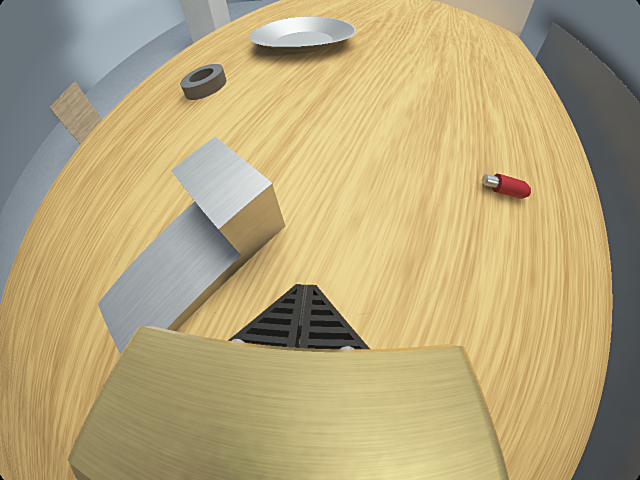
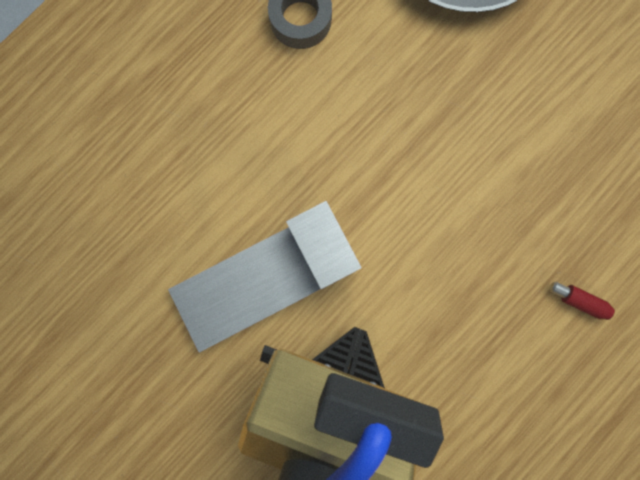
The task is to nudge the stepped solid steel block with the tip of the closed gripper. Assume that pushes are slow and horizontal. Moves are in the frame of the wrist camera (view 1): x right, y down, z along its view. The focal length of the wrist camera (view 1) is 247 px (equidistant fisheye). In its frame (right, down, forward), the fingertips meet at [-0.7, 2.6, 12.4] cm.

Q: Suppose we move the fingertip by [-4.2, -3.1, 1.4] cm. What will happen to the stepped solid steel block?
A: It slides, and turns counterclockwise by about 10° (seen from above).

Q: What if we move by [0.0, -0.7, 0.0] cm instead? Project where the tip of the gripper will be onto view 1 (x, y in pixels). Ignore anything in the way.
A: [306, 277]

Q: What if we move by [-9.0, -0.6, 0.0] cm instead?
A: [156, 273]

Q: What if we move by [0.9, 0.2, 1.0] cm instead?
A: [324, 291]
